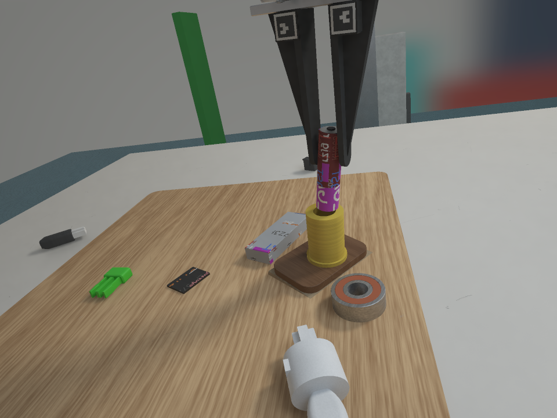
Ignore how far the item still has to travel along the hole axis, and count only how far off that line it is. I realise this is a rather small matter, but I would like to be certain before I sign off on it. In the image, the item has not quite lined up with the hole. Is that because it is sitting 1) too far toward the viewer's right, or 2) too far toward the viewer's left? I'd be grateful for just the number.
1
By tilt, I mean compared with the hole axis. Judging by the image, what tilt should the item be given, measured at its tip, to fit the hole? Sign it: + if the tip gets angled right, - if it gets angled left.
5°
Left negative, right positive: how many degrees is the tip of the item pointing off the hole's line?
-5°
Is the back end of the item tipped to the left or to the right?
right
